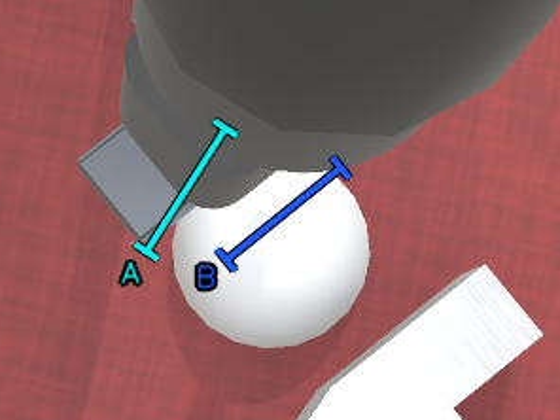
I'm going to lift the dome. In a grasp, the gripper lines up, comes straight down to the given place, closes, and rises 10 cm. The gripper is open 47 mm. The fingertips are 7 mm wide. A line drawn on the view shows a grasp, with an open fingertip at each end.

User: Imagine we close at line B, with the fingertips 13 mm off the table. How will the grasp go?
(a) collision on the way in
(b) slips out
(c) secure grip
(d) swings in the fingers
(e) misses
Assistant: a
